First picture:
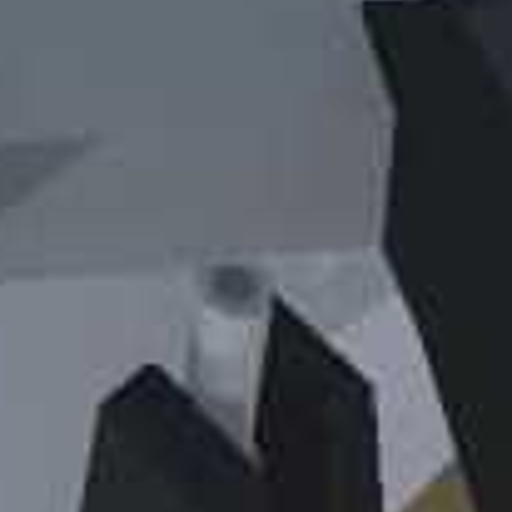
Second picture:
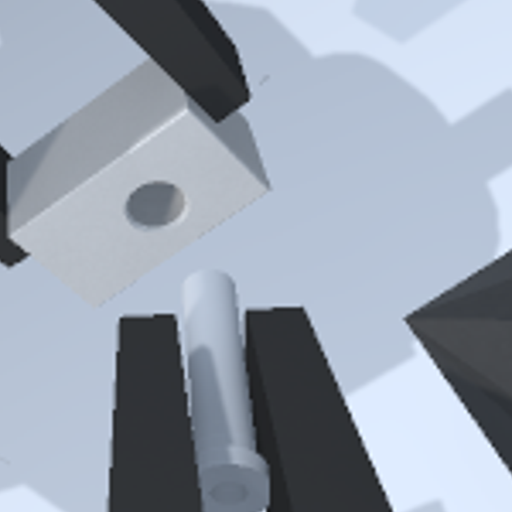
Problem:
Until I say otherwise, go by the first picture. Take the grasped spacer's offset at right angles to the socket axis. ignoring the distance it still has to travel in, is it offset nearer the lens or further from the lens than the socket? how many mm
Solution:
further from the lens, 1.0 mm
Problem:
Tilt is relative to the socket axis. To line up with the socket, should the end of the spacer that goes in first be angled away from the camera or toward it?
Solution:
toward
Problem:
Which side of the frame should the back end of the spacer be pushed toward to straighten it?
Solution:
Right
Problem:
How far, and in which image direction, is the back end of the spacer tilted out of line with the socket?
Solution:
4° to the left
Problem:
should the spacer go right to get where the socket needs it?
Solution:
no
